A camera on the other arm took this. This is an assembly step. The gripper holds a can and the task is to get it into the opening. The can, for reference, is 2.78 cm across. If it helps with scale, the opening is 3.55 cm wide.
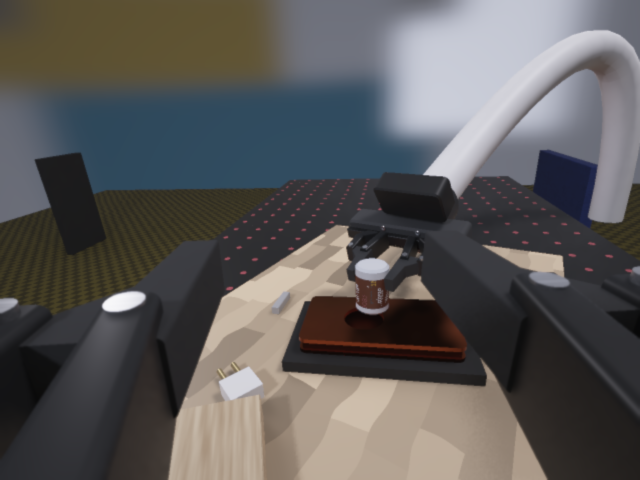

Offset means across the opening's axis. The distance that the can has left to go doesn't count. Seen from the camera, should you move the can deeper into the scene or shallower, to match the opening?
Deeper
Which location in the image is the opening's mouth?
(363, 317)
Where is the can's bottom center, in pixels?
(372, 307)
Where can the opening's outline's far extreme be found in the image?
(363, 306)
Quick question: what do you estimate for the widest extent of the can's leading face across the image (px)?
28 px
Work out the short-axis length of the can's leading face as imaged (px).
14 px
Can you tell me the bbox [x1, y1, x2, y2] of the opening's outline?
[344, 306, 383, 329]
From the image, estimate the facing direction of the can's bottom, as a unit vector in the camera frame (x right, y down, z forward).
[0.05, 0.94, 0.33]
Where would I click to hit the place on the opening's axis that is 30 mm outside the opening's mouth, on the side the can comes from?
(363, 288)
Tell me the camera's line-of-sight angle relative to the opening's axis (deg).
56°
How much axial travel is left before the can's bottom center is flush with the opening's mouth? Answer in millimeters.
15 mm
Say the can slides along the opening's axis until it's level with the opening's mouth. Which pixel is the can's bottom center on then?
(372, 321)
